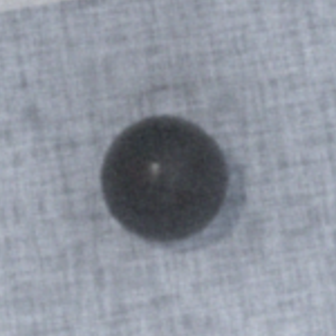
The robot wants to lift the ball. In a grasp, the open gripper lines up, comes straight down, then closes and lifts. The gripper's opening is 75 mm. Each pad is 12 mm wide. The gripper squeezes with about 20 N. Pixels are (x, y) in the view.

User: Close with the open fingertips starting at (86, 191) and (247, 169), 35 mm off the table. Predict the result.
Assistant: It's held firmly, and lifts cleanly.
